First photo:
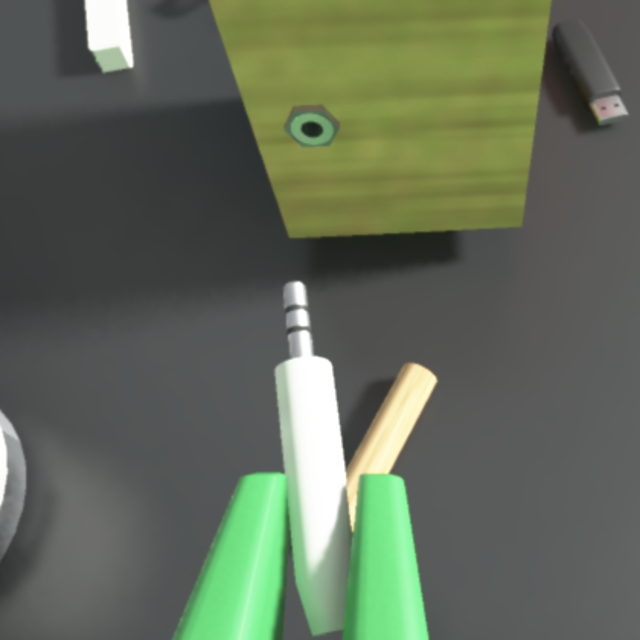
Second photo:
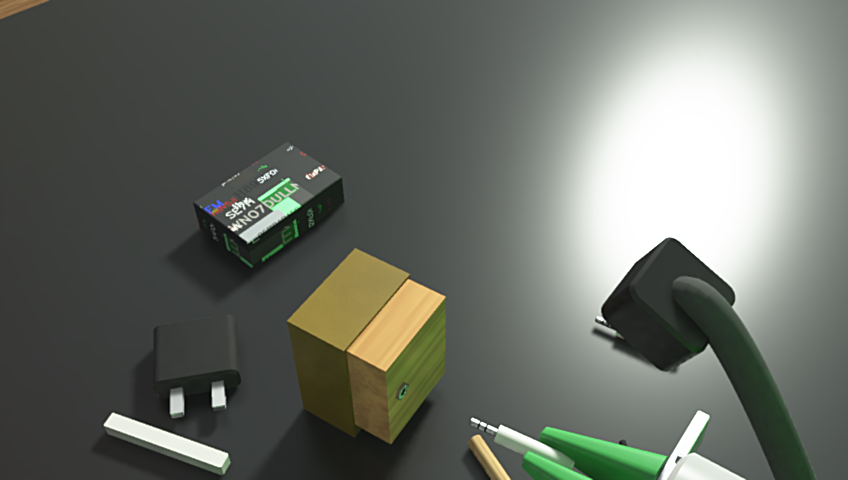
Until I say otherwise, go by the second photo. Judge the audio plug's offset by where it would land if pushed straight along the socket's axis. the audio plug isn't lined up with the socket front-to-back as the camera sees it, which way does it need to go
back, away from the camera
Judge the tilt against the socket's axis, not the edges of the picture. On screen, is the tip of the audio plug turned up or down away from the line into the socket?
down
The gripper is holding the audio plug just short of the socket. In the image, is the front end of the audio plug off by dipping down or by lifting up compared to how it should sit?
down
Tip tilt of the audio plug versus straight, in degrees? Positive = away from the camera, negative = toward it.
-7.3°
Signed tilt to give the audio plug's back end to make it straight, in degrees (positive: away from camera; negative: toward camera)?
-7.3°
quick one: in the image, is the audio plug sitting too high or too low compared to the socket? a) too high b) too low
a
